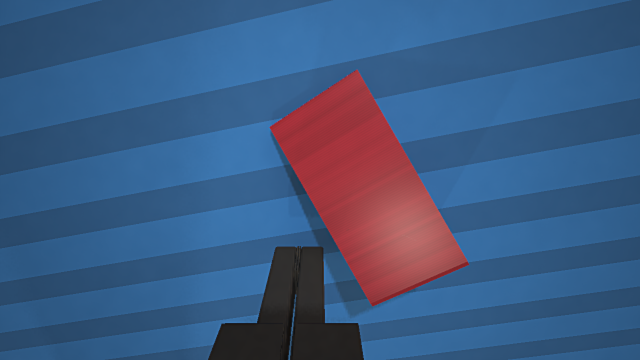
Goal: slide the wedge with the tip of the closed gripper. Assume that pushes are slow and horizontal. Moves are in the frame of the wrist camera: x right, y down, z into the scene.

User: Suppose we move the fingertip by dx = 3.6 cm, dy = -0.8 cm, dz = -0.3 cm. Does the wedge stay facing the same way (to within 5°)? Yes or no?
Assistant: No
